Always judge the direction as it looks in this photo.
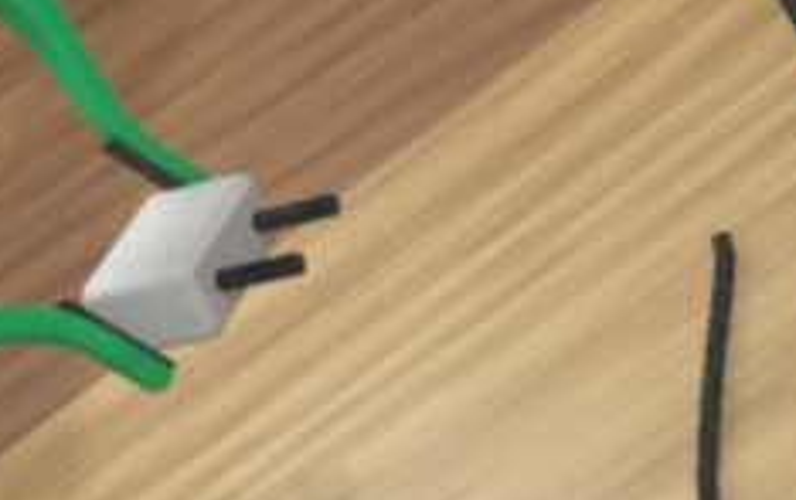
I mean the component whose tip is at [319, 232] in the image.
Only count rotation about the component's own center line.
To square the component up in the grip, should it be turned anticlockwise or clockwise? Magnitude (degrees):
anticlockwise, 19°
